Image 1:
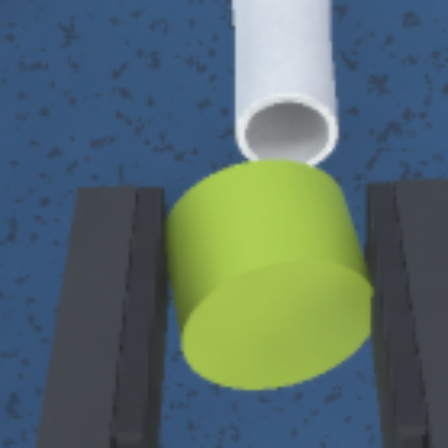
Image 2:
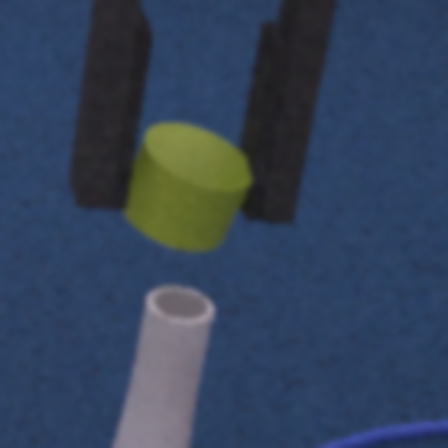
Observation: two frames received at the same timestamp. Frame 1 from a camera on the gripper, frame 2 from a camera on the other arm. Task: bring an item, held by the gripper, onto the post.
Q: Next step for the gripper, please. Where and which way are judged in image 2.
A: Tilt the item's rear end 11° to the left, pivoting on its leading end. Move the item 3.7 mm to the right and 1.1 mm nearer to the camera. Then slide it straight on.
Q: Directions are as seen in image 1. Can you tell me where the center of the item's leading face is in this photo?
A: (254, 222)
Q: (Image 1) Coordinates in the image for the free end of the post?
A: (287, 134)
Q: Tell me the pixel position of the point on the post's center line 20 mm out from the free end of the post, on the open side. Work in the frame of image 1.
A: (294, 293)
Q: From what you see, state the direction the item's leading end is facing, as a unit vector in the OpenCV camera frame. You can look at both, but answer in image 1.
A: [-0.20, -0.57, 0.80]
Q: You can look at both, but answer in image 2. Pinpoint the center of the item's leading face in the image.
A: (172, 218)
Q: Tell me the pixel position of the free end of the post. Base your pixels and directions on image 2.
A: (180, 304)
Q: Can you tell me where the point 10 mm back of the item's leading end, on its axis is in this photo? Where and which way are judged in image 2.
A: (196, 162)
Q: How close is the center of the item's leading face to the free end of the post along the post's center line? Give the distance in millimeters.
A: 13.6 mm
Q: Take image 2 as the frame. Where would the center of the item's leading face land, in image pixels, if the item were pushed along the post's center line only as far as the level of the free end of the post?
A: (157, 295)
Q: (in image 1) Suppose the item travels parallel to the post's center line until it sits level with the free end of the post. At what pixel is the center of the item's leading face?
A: (253, 120)
